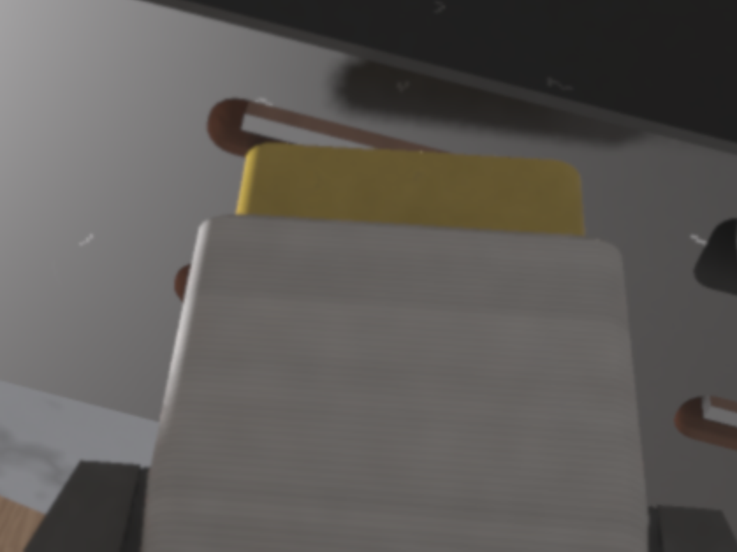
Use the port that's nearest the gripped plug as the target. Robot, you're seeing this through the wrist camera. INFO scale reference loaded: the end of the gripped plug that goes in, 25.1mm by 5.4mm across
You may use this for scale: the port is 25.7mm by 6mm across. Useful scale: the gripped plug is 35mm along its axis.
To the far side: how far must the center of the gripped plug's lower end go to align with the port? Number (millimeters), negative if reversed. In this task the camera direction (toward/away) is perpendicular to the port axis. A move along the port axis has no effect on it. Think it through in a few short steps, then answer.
Leading end at [411, 173], port at [362, 159]
Gap along the axis ≈ 5.2 mm
Pushed straight in, it lands at [417, 130]
Its miss has a component of 37.8 px to the near side
Scale that way ≈ 9.79 px/mm
Offset = 37.8 / 9.79 = 3.9 mm
Answer: 3.9

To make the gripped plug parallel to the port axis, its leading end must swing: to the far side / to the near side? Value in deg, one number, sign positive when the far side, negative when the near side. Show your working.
Leading end at [411, 173]
20 mm back along its center line: [399, 401]
If it were straight, that would be at [382, 376]
The difference has a component of 23.0 px to the far side
At about 10.63 px/mm, that's 23.0 / 10.63 = 2.2 mm
Its tail end leans asin(2.2 / 20) = 6° that way, so its leading end points to the near side
Answer: 6

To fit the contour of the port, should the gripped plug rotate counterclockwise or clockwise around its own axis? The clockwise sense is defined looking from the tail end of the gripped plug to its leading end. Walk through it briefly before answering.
Across its leading end, its midline runs from [247, 163] to [579, 183]
Matched to the port, that would run from [249, 140] to [572, 206]
So it's rolled about 11° counterclockwise
Answer: Clockwise

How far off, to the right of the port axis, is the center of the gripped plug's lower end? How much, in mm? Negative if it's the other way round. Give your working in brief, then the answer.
Leading end at [411, 173], port at [362, 159]
Gap along the axis ≈ 5.2 mm
Pushed straight in, it lands at [417, 130]
Its miss has a component of 49.9 px right
Scale that way ≈ 12.62 px/mm
Offset = 49.9 / 12.62 = 4.0 mm
Answer: 4.0

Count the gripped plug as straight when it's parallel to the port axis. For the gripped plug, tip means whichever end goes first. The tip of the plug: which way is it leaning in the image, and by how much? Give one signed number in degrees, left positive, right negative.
4°

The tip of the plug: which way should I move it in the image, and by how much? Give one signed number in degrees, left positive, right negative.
-4°

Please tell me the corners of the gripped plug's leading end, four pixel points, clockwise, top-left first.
[245, 138], [583, 158], [575, 208], [248, 187]

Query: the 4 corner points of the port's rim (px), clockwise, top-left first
[214, 90], [527, 172], [506, 225], [202, 146]

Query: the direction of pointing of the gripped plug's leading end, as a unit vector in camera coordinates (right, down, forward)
[0.09, -0.65, 0.76]
